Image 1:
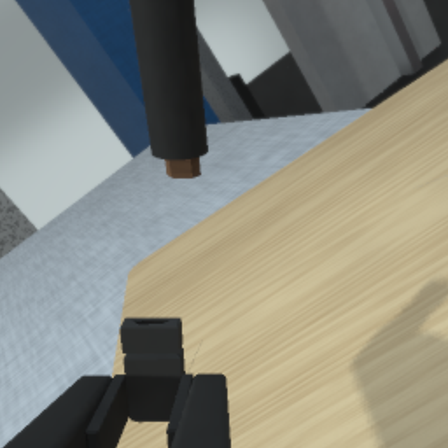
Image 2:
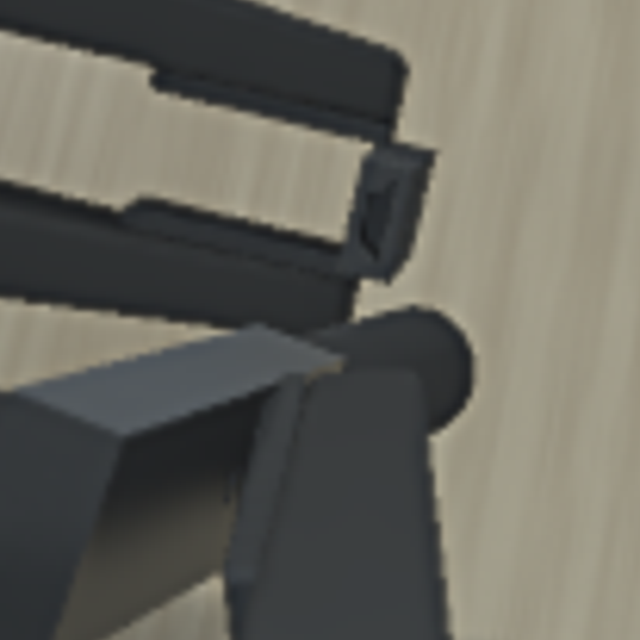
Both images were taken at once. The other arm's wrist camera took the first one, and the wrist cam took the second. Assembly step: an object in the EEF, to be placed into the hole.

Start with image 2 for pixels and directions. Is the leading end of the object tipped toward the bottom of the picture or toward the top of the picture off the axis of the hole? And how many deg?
4.2° down

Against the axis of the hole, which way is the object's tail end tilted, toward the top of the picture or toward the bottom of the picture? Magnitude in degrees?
4.2° up

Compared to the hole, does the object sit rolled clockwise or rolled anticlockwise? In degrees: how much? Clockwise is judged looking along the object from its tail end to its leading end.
6.4° clockwise

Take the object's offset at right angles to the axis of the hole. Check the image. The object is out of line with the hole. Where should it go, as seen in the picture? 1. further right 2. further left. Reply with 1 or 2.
2

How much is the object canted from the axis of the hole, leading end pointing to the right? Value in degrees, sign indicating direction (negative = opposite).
+8.3

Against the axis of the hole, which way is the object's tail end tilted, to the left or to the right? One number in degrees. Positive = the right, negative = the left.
-8.3

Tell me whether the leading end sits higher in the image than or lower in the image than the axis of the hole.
Lower

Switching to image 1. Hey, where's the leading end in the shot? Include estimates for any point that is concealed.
[183, 176]

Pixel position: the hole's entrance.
[150, 321]

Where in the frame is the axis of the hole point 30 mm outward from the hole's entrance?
[137, 177]

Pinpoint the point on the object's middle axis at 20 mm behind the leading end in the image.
[170, 73]

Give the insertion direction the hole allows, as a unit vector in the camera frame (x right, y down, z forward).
[-0.02, 0.91, 0.42]

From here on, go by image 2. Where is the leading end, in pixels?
[427, 365]

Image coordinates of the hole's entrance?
[375, 220]

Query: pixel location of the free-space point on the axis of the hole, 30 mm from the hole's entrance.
[333, 259]

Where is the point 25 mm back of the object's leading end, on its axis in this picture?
[348, 398]

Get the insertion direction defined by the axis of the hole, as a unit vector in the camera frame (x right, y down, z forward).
[-0.01, -0.16, 0.99]

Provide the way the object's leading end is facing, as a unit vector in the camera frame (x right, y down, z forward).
[0.13, -0.09, 0.99]

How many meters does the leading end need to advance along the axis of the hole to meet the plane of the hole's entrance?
0.0284 m

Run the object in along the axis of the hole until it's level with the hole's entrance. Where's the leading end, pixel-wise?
[455, 316]

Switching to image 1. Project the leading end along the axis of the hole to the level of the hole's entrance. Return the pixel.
[191, 304]

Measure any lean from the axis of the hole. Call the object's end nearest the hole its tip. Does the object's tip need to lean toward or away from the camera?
It needs to lean toward the camera.

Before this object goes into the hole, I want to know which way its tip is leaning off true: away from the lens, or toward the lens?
Away from the lens
